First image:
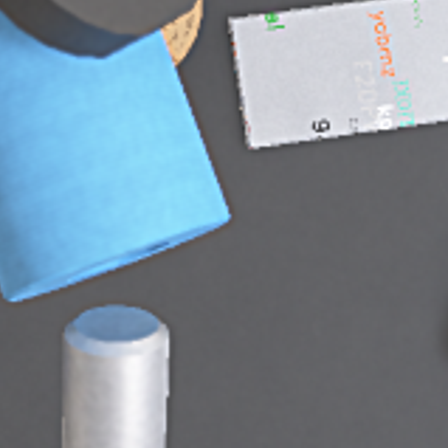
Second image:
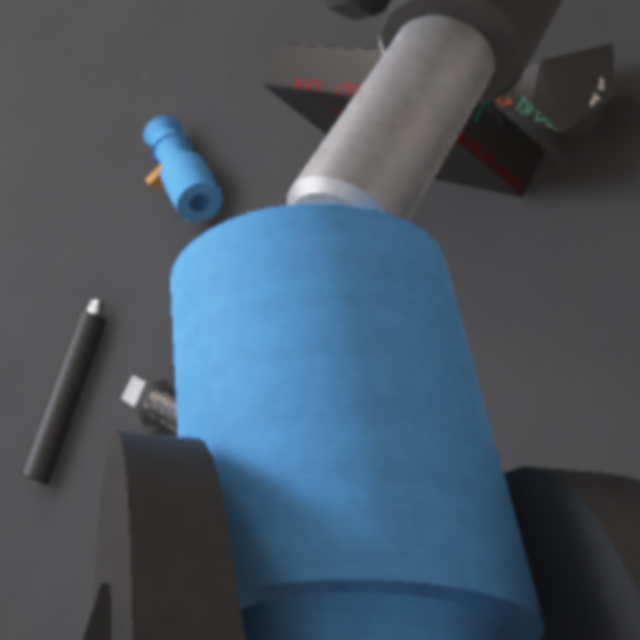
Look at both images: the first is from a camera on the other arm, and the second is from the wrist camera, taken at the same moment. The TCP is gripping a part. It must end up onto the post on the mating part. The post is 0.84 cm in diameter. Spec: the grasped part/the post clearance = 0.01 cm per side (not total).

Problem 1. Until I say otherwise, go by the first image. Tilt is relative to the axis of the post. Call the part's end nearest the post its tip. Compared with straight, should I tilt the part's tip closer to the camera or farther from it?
Farther from the camera.
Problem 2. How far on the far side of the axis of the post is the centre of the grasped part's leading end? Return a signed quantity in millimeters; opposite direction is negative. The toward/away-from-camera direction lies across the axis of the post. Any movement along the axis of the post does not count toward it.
0
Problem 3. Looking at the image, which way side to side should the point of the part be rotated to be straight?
Left
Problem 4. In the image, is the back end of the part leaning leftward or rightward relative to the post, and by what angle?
Leftward, 21°
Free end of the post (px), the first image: [117, 323]
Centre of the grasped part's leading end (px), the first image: [119, 261]
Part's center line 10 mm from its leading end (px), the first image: [77, 143]
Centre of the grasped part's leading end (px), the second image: [303, 277]
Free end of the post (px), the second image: [335, 227]
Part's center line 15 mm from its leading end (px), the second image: [336, 491]
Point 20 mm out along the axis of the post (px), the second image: [205, 434]
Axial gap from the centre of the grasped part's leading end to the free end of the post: 5 mm
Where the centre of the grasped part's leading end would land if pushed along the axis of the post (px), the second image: [334, 227]
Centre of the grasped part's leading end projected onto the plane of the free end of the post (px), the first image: [117, 323]
